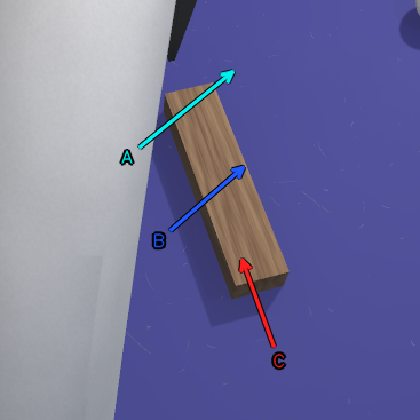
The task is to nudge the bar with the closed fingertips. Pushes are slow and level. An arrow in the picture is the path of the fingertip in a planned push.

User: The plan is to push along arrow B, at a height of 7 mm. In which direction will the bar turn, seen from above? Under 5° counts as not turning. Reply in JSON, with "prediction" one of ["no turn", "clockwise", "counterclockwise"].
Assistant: {"prediction": "no turn"}
